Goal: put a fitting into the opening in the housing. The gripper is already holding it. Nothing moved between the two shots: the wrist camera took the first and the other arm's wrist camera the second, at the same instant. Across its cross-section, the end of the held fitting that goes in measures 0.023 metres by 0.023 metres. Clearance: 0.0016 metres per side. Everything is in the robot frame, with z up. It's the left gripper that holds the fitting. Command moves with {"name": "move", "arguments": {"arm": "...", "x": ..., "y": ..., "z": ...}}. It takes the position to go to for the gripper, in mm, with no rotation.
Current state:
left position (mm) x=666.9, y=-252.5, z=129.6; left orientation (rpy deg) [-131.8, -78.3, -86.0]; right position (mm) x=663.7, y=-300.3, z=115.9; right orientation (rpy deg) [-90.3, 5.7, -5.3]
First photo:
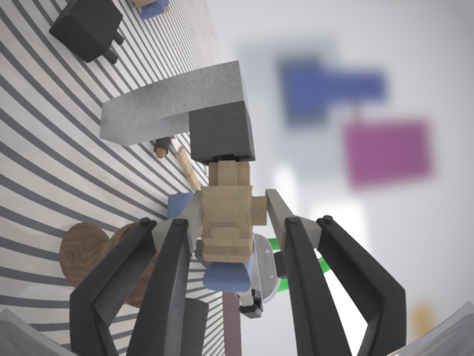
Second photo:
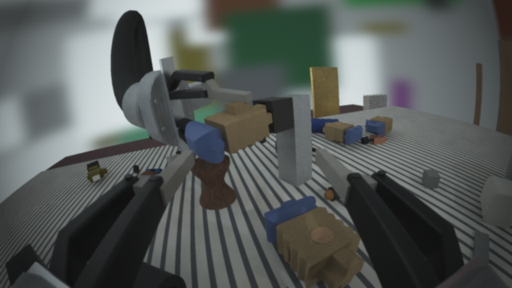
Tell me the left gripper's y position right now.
-252.5
